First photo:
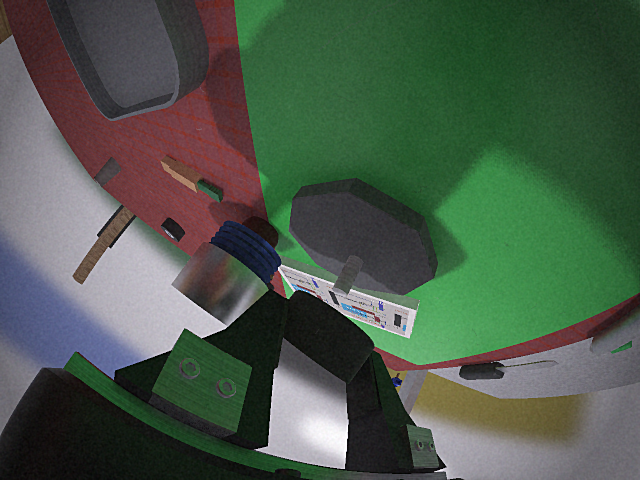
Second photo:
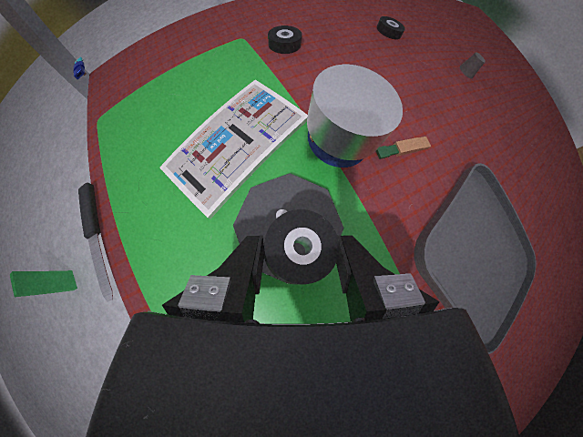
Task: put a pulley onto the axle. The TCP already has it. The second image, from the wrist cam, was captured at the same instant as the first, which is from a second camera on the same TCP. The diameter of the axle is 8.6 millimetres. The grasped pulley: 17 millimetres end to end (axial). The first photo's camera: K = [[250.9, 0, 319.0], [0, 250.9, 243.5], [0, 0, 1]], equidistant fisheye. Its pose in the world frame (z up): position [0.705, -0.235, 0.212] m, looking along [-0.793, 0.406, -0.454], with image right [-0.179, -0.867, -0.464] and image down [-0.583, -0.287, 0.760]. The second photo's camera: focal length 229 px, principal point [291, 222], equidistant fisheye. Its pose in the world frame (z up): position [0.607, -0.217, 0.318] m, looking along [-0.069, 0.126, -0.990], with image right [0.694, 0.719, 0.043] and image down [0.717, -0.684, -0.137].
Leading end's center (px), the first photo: [334, 319]
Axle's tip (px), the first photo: [339, 292]
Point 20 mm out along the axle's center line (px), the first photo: [321, 326]
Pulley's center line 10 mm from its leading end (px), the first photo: [319, 339]
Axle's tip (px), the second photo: [282, 215]
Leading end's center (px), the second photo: [297, 251]
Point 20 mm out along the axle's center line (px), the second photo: [282, 209]
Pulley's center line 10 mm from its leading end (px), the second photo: [300, 248]
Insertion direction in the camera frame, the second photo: [-0.04, 0.14, 0.99]
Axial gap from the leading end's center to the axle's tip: 20 mm
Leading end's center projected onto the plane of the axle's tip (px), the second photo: [295, 251]
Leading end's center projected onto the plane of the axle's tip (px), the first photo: [355, 278]
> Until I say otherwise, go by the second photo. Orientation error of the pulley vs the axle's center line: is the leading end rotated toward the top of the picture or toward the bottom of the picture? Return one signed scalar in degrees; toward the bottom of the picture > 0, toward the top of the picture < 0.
+8
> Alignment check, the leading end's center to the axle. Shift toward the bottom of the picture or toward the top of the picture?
Up
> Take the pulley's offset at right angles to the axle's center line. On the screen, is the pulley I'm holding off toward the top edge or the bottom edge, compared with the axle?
bottom
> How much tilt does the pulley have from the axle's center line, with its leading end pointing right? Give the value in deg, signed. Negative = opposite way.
-6
